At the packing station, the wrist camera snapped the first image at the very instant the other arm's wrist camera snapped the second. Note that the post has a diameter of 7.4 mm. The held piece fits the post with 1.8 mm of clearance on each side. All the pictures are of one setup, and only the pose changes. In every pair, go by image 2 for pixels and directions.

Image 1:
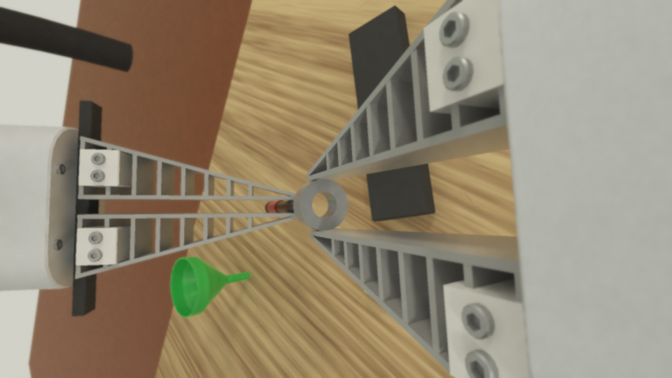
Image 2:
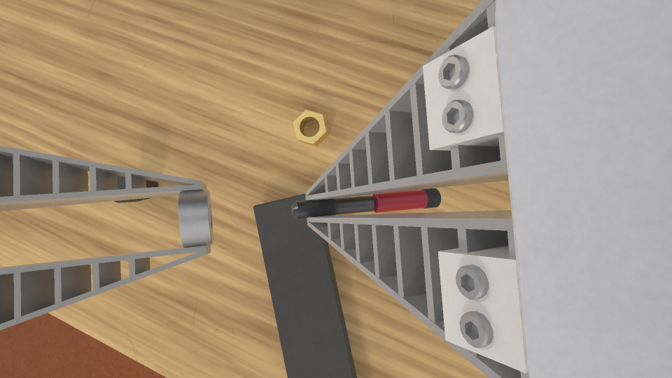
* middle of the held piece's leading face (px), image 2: [211, 217]
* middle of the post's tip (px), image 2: [292, 210]
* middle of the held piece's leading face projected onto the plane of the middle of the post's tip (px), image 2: [292, 210]

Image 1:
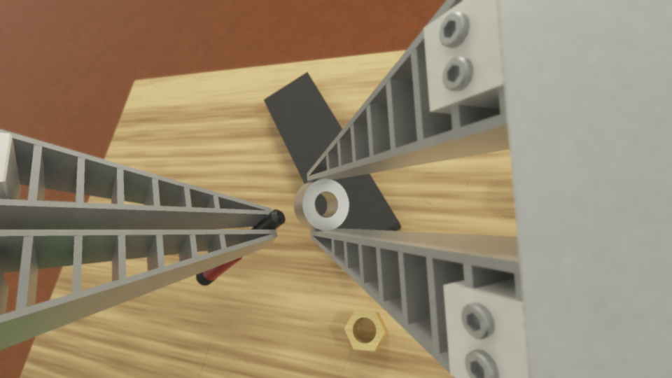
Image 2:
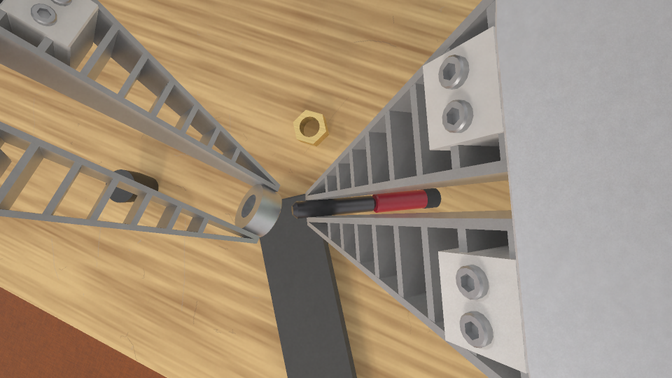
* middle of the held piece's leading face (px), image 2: [267, 215]
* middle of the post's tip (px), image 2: [292, 210]
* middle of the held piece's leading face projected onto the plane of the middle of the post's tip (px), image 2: [287, 213]

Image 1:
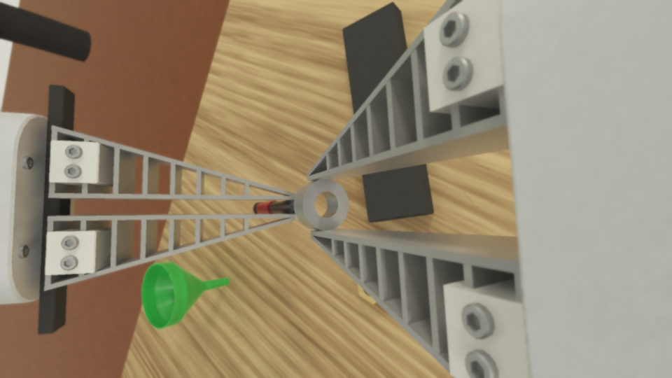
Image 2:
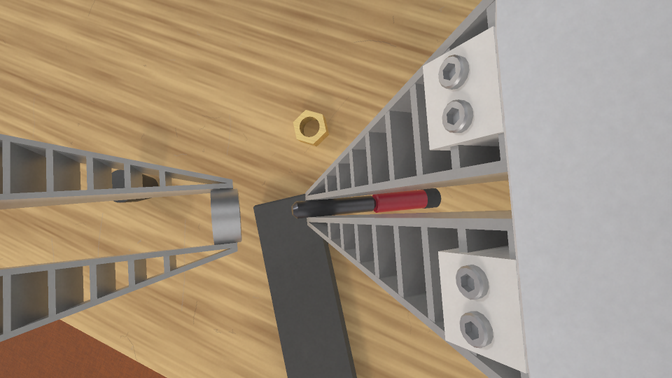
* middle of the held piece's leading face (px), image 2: [239, 215]
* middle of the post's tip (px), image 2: [292, 210]
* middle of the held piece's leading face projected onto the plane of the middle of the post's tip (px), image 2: [292, 210]

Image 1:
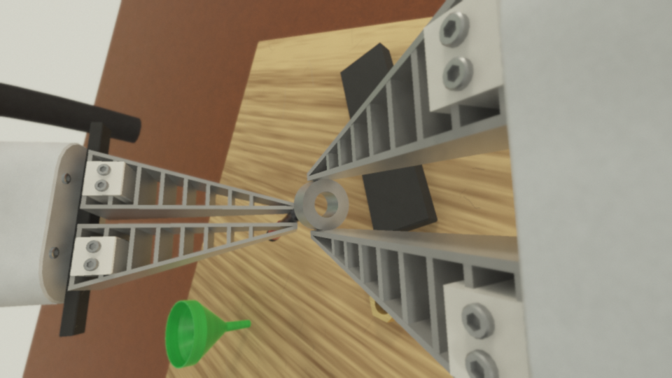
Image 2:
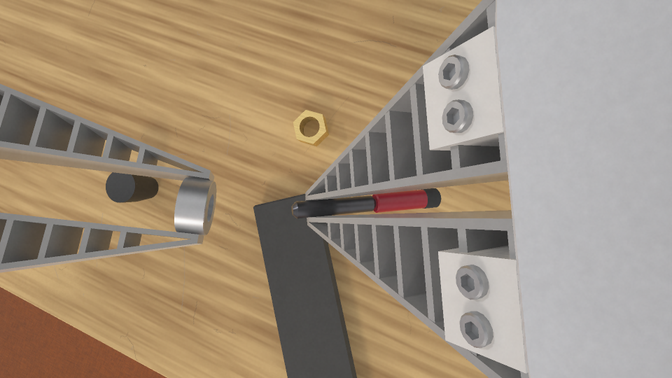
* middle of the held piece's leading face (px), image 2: [210, 208]
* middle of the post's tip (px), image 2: [292, 210]
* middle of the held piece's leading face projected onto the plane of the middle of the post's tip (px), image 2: [292, 201]

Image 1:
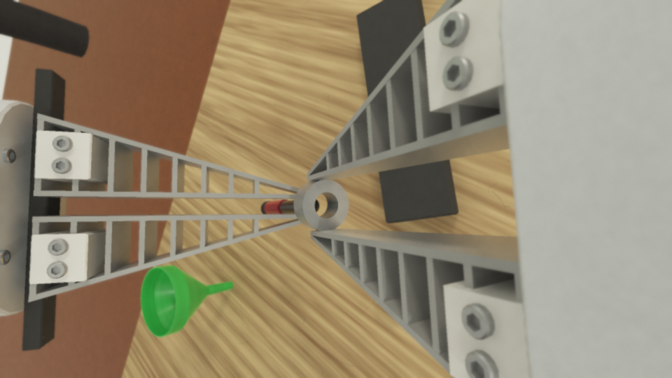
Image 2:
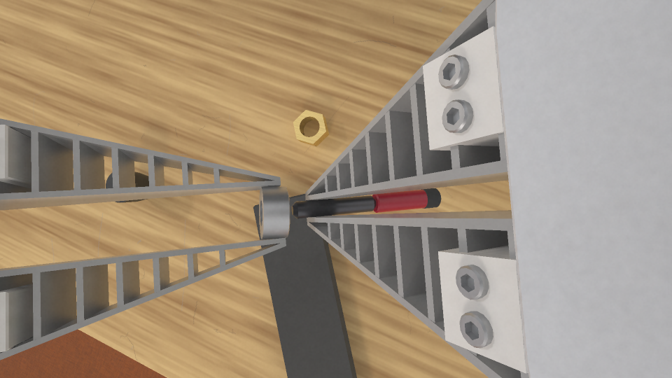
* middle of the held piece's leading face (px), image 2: [286, 212]
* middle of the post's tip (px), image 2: [292, 210]
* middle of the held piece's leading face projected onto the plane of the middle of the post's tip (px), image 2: [292, 211]
